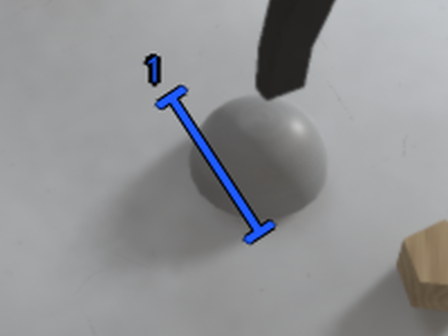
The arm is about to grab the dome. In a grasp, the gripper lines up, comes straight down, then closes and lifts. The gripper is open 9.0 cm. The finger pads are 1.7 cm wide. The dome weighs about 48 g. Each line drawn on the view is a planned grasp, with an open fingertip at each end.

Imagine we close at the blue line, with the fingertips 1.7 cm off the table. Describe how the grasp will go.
It slips out of the fingers as they lift.
